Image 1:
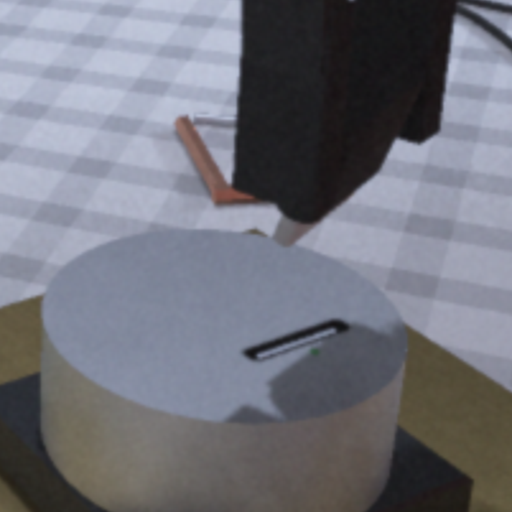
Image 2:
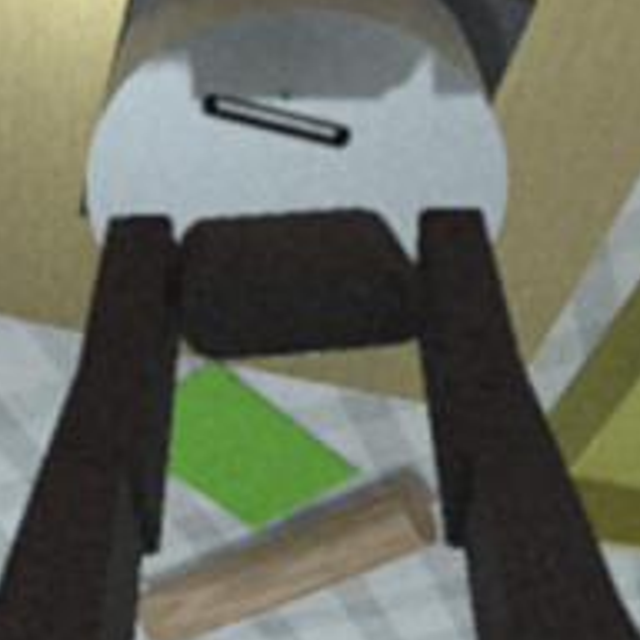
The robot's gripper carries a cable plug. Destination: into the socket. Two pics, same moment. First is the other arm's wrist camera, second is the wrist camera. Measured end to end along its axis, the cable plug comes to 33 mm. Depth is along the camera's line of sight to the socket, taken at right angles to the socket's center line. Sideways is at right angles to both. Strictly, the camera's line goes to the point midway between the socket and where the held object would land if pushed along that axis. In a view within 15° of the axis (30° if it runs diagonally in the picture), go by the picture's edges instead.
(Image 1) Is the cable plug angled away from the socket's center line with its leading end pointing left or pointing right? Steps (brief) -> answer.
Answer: Leading end at (313, 215)
30 mm back along its center line: (366, 103)
If it were straight, that would be at (328, 76)
The difference has a component of 40.0 px right
At about 5.8 px/mm, that's 40.0 / 5.8 = 6.9 mm
Its back end leans asin(6.9 / 30) = 13° that way, so its leading end points left
Answer: left
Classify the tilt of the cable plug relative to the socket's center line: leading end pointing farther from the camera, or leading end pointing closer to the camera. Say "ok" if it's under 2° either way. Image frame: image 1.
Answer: farther
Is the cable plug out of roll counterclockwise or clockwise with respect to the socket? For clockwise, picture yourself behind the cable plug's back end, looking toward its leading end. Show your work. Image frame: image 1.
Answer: Across its leading end, its midline runs from (305, 209) to (322, 221)
Matched to the socket, that would run from (307, 208) to (320, 222)
So it's rolled about 18° counterclockwise
Answer: counterclockwise
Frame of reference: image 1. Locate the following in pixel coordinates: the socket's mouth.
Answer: (297, 339)
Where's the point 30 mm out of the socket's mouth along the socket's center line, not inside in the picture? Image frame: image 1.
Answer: (310, 213)
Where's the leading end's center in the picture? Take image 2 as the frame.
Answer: (278, 224)
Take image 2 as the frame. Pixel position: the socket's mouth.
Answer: (276, 120)
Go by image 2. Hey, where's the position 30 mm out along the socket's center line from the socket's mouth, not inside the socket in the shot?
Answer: (277, 229)
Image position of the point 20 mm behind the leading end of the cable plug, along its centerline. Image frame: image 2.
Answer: (294, 274)
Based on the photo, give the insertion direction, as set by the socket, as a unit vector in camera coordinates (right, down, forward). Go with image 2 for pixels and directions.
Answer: [-0.02, -0.61, 0.79]
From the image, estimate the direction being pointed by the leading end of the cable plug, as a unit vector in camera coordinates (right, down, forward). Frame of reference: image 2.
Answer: [-0.11, -0.32, 0.94]
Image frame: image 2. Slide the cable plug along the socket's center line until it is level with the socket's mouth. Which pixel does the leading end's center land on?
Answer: (278, 116)
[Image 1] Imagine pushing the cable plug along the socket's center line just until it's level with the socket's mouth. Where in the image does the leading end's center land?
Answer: (300, 342)
